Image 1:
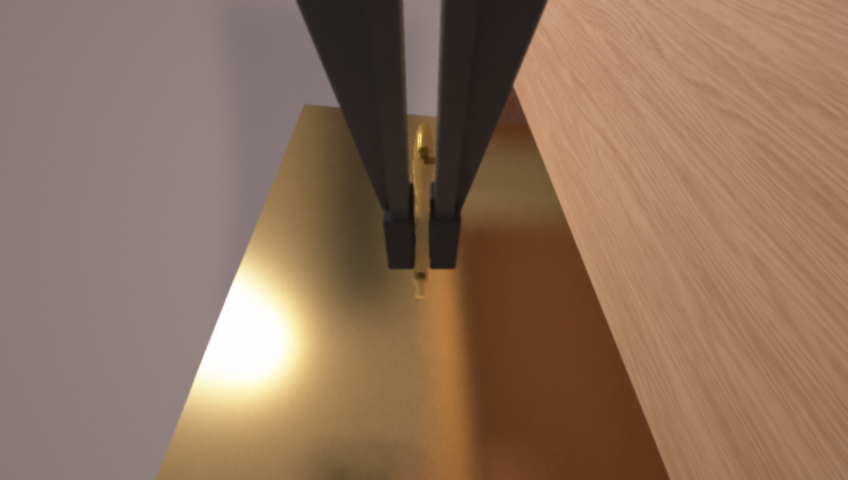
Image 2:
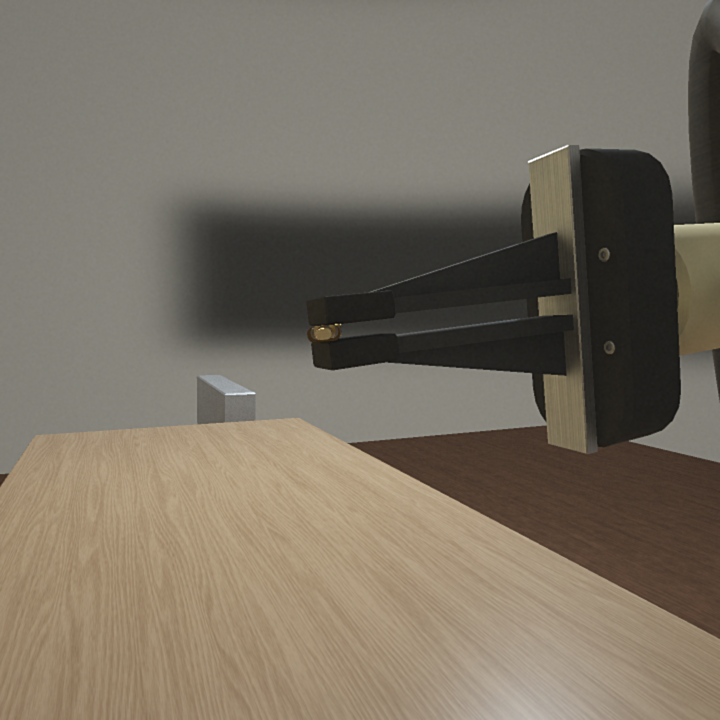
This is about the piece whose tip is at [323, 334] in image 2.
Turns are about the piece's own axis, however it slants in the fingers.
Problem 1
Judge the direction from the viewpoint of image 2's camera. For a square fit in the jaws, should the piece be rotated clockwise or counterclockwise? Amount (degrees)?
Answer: 0°
